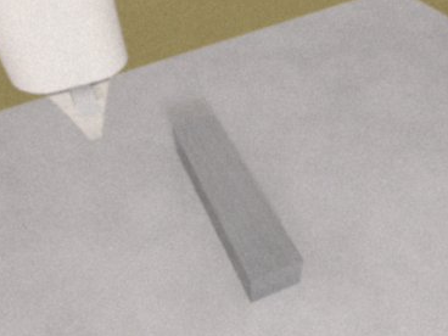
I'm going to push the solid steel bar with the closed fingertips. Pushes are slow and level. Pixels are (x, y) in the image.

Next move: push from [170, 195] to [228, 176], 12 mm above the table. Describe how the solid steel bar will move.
It slides, and turns clockwise by about 20° (seen from above).
